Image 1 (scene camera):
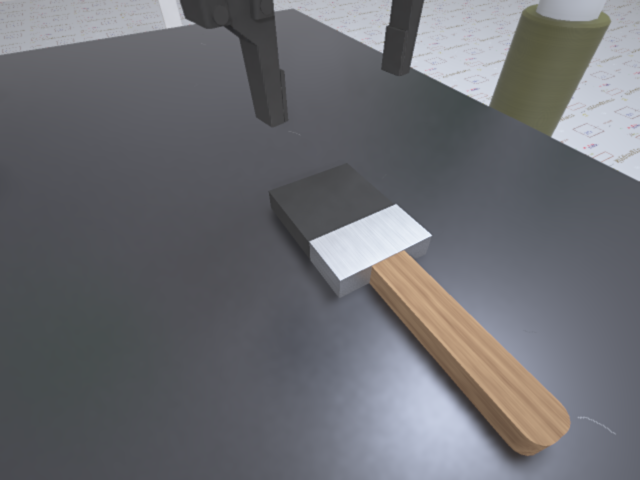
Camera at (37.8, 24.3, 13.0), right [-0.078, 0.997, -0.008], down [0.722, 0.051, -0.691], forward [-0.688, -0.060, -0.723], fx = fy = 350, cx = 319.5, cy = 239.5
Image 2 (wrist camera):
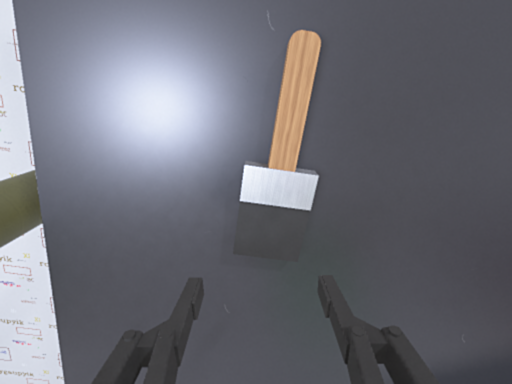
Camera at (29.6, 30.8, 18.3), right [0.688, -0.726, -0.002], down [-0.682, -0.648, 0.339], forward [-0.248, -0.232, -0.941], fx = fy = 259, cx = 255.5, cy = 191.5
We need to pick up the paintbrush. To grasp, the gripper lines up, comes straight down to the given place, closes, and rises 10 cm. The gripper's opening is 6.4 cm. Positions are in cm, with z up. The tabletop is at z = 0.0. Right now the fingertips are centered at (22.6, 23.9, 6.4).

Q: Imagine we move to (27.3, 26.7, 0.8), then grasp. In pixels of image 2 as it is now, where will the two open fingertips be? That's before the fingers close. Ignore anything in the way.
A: (230, 167) and (322, 165)

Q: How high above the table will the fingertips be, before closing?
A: 0.8 cm

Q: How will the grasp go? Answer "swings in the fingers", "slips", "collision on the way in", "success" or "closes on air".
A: success
